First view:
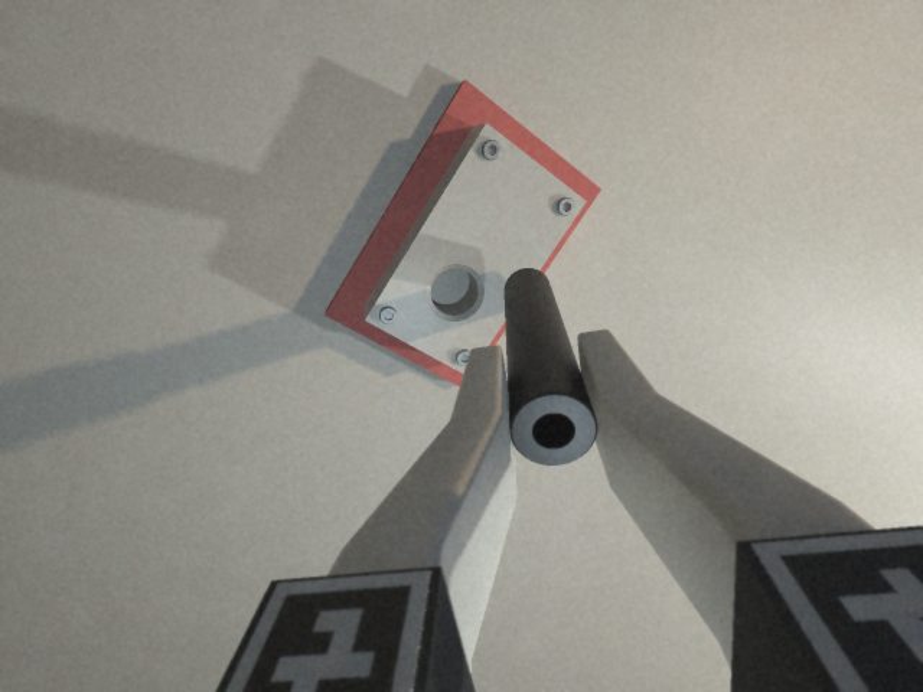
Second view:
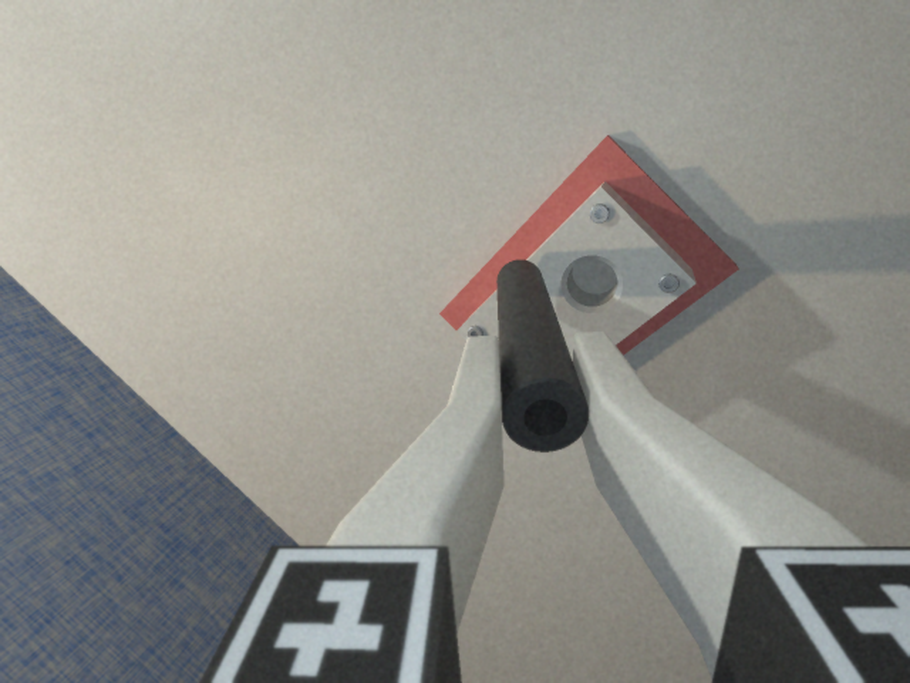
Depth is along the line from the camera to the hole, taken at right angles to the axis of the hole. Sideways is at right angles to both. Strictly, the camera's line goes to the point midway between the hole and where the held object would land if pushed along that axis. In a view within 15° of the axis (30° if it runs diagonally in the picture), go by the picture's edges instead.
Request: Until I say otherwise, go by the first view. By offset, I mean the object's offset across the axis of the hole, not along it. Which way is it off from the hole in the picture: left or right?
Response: Right

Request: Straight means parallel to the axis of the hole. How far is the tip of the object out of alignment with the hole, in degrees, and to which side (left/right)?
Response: 16 degrees, right

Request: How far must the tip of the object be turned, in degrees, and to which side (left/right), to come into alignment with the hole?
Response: 16 degrees, left

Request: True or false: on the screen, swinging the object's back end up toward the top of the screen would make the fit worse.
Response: False

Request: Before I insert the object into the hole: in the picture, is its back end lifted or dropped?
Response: Dropped

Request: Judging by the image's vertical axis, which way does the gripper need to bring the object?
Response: Down

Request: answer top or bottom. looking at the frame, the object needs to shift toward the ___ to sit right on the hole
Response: bottom

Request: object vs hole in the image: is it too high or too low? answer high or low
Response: high
